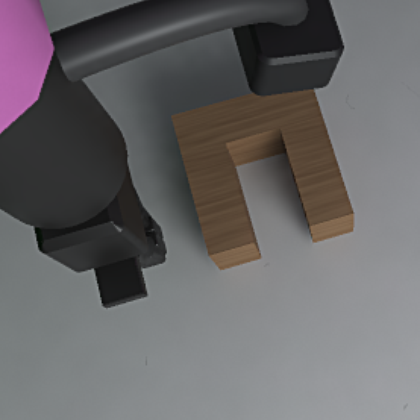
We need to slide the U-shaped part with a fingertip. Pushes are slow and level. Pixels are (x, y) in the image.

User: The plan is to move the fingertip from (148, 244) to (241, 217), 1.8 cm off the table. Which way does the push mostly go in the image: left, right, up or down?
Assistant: right

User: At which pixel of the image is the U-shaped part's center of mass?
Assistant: (262, 167)

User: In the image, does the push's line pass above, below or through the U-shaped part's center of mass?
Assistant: Below it

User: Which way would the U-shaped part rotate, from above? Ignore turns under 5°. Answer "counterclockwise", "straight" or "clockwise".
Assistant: counterclockwise
